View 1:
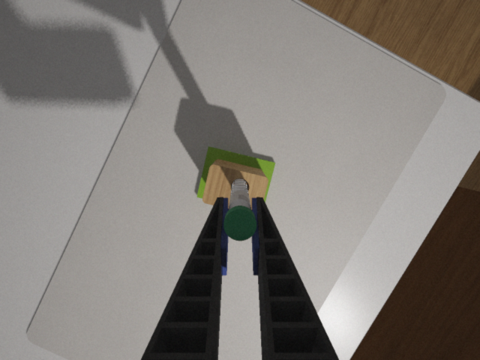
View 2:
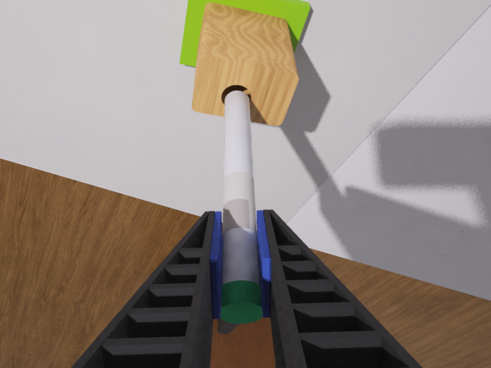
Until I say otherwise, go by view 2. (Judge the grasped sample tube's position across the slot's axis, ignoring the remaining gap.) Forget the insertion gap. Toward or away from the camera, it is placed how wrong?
Too far away from the camera
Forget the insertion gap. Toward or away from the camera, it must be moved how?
Toward the camera
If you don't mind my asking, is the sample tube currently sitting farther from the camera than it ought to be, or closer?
farther
